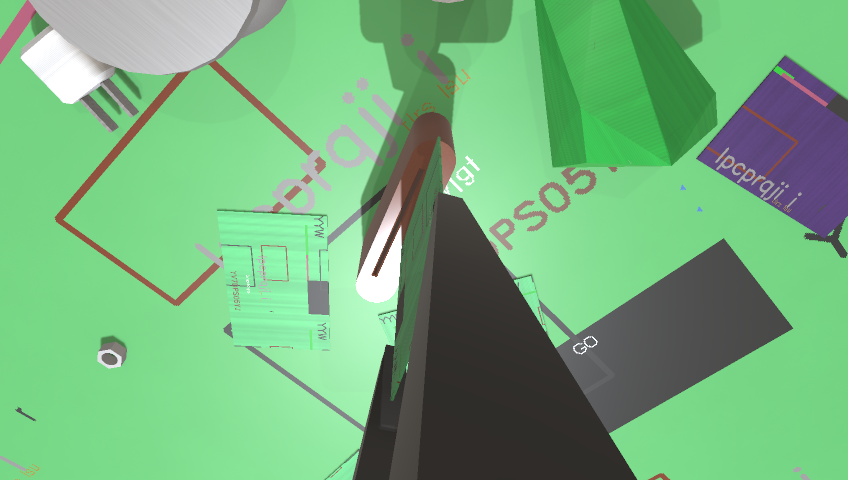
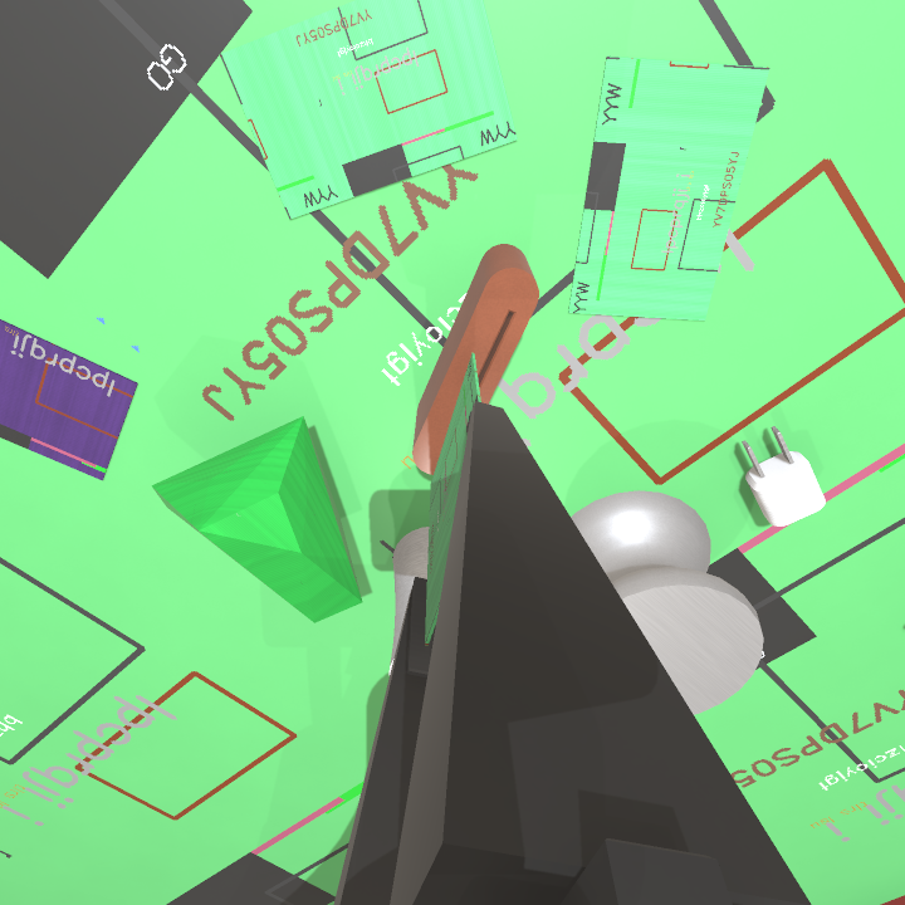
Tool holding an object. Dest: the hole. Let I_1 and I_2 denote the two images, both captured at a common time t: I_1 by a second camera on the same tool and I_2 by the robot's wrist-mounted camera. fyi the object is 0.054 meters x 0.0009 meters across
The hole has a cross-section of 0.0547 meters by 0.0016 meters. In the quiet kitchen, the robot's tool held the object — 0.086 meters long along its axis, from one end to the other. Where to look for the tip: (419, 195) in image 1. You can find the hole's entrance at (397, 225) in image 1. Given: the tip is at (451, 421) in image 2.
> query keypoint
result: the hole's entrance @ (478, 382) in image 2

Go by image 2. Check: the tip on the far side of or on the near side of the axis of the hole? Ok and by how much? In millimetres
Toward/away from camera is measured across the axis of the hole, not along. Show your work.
Image 2: tip at (451, 421), hole at (478, 382)
Image 1: tip at (419, 195), hole at (397, 225)
Let g be the gap along the axis, d the offset away from image 2's camera, and s the offset to the right in image 2
s ≈ -10.3 mm
In image 2 it looks 13.1 mm out along the axis: 0.4 g + 0.92 d + 0.05 s = 13.1
In image 1 it looks -12.9 mm out along the axis: 0.47 g - 0.87 d + 0.11 s = -12.9
Solving: g = 1.3 mm, d = 14.2 mm
Answer: 14.2 mm to the far side

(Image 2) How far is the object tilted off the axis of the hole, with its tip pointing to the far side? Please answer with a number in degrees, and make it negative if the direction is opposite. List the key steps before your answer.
Tip at (451, 421)
50 mm back along its center line: (453, 491)
If it were straight, that would be at (451, 497)
The difference has a component of 6.2 px to the near side
At about 2.86 px/mm, that's 6.2 / 2.86 = 2.2 mm
Its back end leans asin(2.2 / 50) = 3° that way, so its tip points to the far side
Answer: 3

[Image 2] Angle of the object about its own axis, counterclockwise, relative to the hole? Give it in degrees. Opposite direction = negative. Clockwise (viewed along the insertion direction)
7

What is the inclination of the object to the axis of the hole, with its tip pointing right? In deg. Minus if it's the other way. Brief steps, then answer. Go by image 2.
Tip at (451, 421)
50 mm back along its center line: (453, 491)
If it were straight, that would be at (451, 497)
The difference has a component of 2.4 px right
At about 3.4 px/mm, that's 2.4 / 3.4 = 0.7 mm
Its back end leans asin(0.7 / 50) = 1° that way, so its tip points left
Answer: -1
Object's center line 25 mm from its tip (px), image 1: (418, 226)
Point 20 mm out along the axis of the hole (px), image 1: (395, 249)
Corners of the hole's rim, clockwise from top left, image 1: (419, 171), (423, 172), (376, 274), (373, 273)
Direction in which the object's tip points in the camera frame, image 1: [0.01, -0.53, 0.85]
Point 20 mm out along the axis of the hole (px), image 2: (480, 406)
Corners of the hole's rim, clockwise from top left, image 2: (508, 313), (513, 315), (451, 444), (447, 443)
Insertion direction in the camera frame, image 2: [0.00, -0.49, 0.87]
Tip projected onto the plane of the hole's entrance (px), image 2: (451, 420)
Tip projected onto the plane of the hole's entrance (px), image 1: (419, 194)
